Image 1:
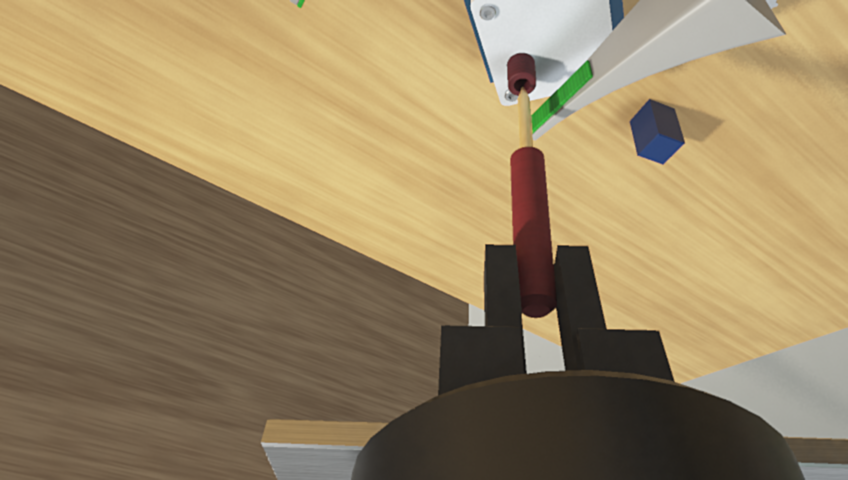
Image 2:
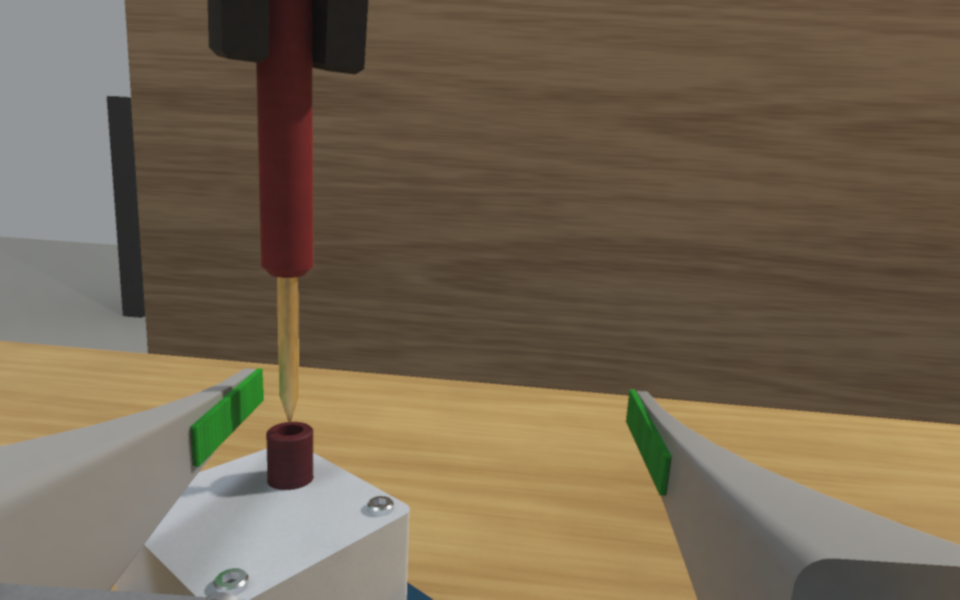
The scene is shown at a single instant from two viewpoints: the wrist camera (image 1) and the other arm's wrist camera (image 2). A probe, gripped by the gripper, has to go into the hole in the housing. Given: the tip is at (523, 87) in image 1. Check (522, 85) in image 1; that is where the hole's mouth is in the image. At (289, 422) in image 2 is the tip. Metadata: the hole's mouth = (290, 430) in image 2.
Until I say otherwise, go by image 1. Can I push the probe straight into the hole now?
Yes. It's lined up and straight, so slide it straight in.
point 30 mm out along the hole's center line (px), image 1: (525, 139)
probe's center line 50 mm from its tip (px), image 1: (528, 185)
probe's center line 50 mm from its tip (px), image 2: (286, 211)
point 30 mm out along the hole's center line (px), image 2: (288, 309)
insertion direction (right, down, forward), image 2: [-0.05, 0.98, 0.21]
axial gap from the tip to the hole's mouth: 2.3 mm
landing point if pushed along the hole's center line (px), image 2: (289, 431)
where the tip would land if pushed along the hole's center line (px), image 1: (522, 83)
